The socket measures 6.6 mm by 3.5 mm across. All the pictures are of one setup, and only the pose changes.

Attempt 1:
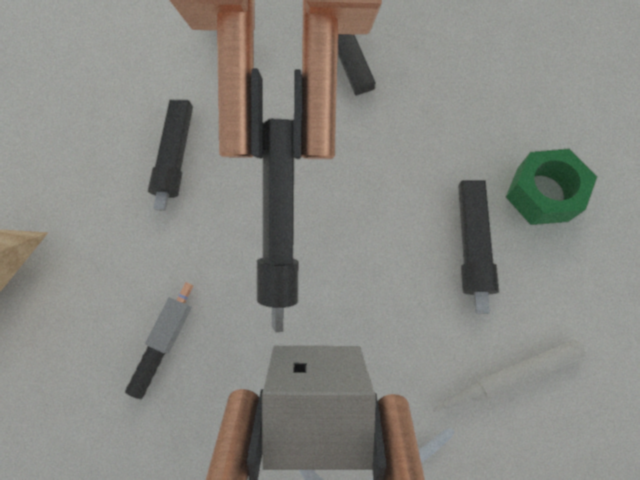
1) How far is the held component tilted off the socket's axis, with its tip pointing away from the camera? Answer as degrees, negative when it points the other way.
0
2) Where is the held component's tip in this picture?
[277, 329]
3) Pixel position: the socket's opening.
[299, 367]

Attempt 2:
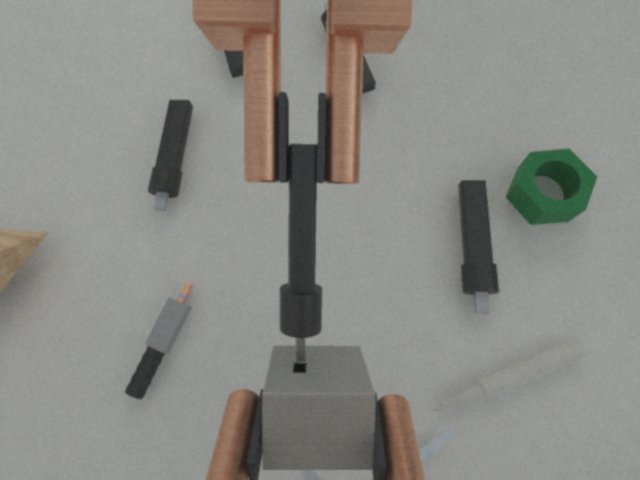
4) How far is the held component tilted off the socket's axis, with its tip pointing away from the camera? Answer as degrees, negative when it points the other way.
0
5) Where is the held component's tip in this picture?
[300, 357]
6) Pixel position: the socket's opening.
[299, 367]
